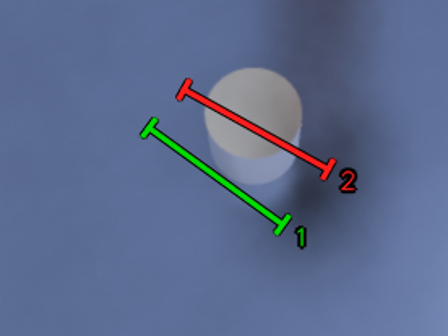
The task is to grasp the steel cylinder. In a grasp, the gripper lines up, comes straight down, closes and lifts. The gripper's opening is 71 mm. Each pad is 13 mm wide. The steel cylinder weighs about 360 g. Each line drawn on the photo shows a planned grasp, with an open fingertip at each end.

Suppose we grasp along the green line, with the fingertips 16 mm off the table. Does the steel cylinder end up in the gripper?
No.
